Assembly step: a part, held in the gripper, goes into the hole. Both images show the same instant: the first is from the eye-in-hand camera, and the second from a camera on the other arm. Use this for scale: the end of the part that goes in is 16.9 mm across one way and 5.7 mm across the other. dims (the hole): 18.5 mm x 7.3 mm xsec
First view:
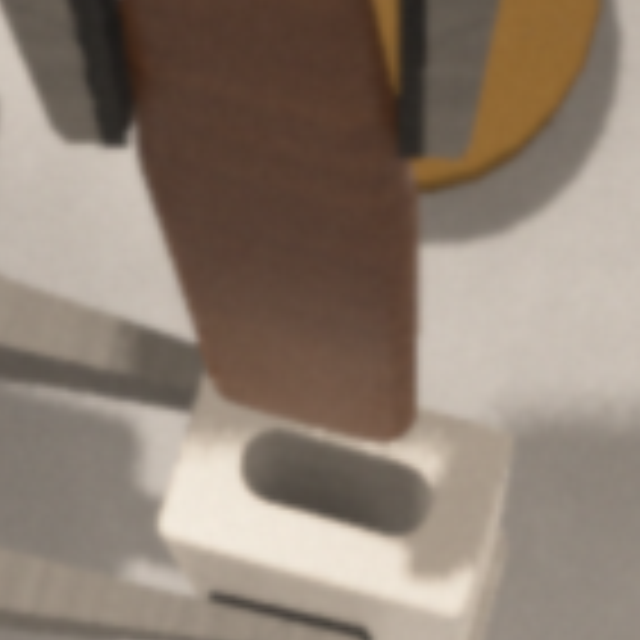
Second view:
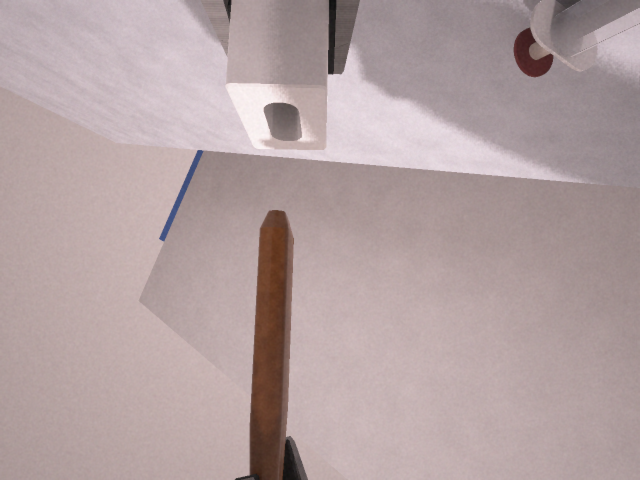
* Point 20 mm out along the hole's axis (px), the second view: (280, 212)
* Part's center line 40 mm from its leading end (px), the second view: (270, 420)
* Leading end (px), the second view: (278, 215)
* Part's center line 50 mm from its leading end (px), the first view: (260, 74)
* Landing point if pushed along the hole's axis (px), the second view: (282, 122)
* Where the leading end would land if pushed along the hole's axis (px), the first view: (329, 483)
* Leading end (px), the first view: (316, 407)

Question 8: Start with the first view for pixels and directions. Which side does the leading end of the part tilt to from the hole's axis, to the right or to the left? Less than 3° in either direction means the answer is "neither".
neither
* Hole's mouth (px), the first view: (336, 482)
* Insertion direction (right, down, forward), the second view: [0.02, -0.99, 0.17]
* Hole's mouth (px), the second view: (284, 123)
